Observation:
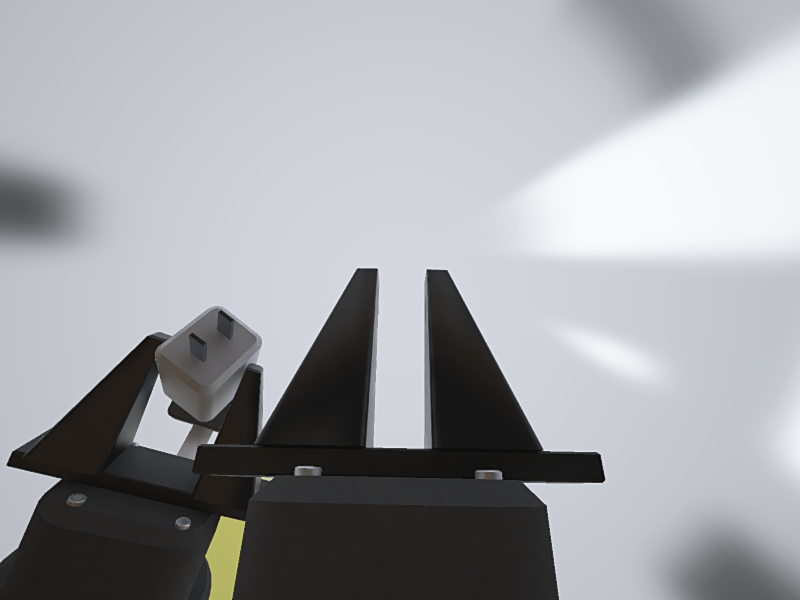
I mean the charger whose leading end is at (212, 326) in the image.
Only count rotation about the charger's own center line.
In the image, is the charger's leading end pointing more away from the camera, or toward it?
Toward
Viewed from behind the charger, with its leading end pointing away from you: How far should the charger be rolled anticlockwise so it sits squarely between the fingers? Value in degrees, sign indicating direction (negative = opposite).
-21
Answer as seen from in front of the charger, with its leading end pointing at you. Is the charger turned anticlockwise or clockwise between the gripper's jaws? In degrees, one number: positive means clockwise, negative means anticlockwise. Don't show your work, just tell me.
21
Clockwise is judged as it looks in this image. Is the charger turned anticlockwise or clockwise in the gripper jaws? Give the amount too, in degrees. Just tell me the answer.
21 degrees clockwise
